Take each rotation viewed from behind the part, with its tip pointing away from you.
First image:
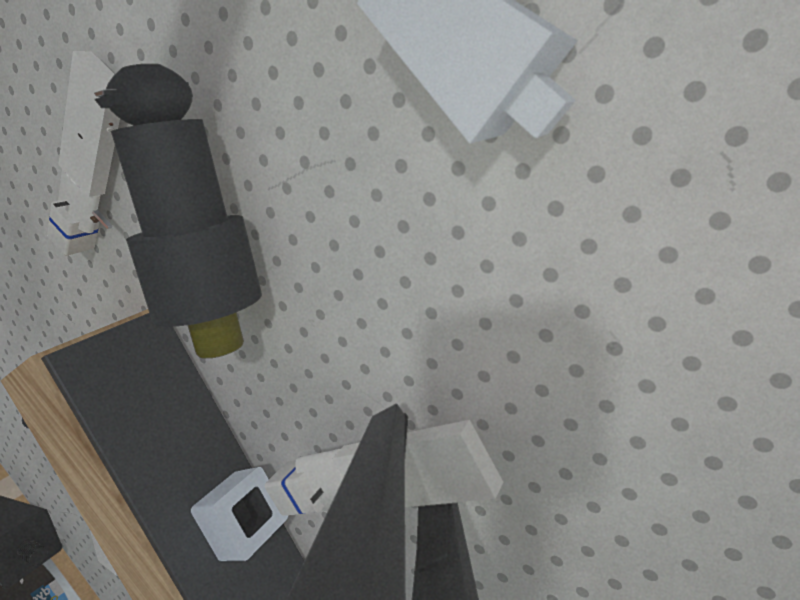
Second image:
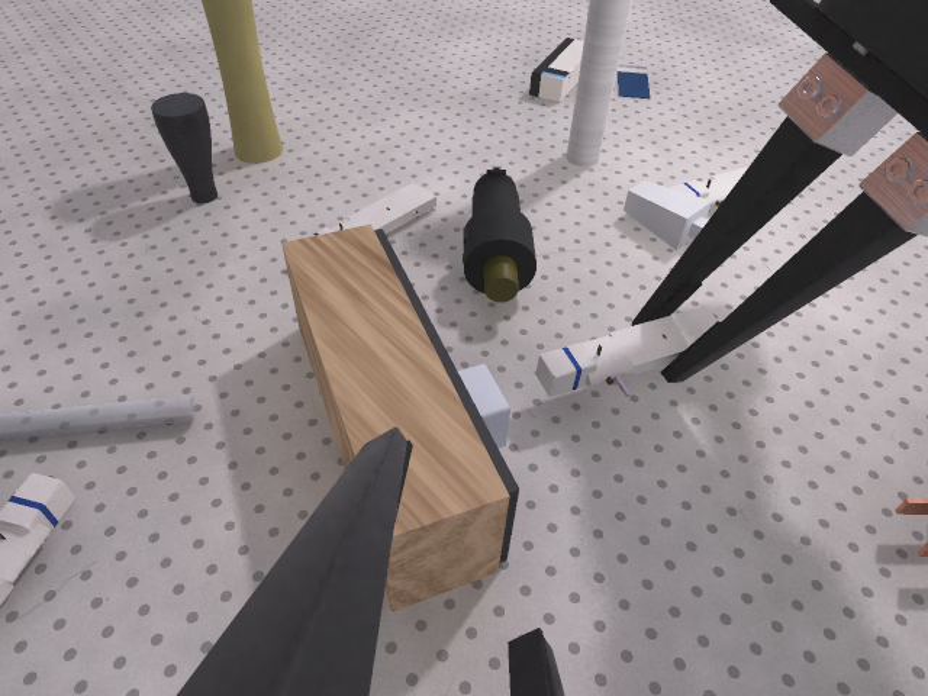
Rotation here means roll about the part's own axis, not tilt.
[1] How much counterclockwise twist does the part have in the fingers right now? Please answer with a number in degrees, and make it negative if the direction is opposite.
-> -8

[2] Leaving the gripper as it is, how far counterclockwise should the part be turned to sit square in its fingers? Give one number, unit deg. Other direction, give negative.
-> 8
